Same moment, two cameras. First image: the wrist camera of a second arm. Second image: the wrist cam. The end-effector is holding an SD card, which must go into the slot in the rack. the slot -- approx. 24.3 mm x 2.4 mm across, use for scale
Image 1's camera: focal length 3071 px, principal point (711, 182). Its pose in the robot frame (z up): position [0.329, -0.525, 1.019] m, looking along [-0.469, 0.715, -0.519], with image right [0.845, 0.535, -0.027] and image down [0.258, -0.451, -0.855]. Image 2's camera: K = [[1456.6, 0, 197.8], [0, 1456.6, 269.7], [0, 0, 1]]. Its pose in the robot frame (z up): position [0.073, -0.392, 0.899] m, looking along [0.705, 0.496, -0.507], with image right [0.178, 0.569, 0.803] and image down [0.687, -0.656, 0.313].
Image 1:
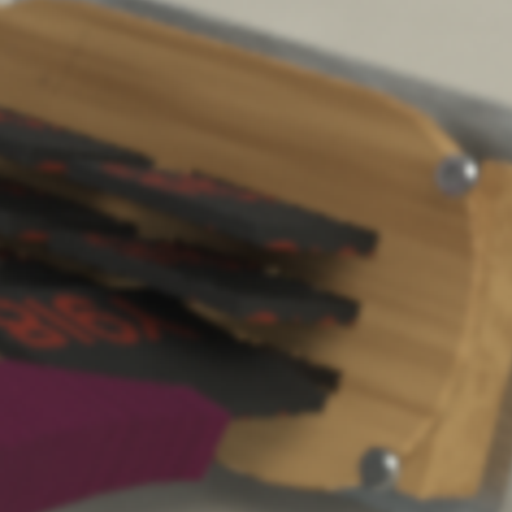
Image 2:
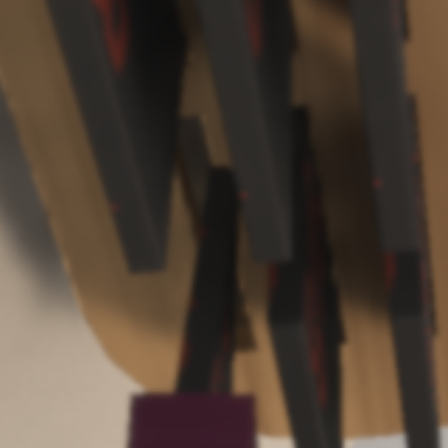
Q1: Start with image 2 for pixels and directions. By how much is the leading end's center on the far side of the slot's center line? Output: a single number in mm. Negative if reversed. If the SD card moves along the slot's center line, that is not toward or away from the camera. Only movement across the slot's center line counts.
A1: 1
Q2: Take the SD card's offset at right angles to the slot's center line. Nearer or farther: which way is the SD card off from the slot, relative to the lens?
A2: Farther
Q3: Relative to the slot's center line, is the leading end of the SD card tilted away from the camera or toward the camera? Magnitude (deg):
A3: Toward, 1°
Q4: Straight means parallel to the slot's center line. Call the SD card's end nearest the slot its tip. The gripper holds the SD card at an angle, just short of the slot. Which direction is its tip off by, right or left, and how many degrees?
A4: Right, 4 degrees
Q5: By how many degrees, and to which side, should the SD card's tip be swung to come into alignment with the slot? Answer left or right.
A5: 4 degrees, left
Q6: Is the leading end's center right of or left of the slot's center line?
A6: Right
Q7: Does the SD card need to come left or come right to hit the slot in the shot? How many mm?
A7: Left, 1 mm
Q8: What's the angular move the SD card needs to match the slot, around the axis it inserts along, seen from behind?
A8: 11 degrees counterclockwise
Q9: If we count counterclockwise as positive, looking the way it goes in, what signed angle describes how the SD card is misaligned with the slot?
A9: -11°
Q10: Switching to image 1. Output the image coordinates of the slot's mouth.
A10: (243, 349)
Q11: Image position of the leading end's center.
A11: (240, 348)
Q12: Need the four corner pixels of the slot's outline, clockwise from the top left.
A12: (154, 304), (341, 372), (335, 396), (148, 327)
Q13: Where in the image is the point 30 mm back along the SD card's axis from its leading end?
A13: (37, 359)
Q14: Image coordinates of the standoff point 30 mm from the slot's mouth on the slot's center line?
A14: (47, 341)
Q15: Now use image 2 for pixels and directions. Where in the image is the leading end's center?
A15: (223, 283)
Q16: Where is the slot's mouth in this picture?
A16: (214, 244)
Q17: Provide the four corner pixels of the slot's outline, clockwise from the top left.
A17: (166, 121), (201, 117), (255, 349), (224, 351)
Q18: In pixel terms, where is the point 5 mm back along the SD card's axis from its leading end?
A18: (215, 335)
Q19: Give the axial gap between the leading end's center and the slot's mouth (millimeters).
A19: 3 mm
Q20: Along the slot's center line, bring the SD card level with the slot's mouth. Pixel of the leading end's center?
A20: (224, 257)
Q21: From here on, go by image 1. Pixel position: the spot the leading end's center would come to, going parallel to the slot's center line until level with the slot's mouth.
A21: (256, 348)
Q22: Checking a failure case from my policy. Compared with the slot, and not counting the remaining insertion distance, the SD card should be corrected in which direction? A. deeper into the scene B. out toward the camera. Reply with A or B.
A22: A
